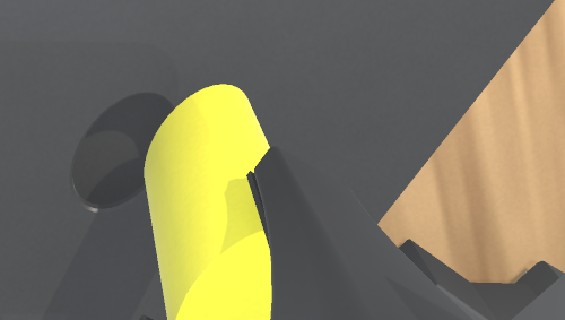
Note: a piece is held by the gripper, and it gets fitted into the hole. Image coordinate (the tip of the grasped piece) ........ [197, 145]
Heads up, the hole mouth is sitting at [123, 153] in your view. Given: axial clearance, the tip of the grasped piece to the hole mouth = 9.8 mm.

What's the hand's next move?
Move the piece 12.0 mm left and 3.5 mm away from the camera. Then push it straight in.
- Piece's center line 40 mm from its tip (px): [238, 285]
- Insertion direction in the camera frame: [-0.10, -0.37, 0.93]
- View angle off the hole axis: 25.7°
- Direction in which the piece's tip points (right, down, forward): [-0.10, -0.37, 0.93]
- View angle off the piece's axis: 26.1°
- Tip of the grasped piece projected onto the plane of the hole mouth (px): [190, 120]
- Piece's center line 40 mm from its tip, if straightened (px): [238, 285]
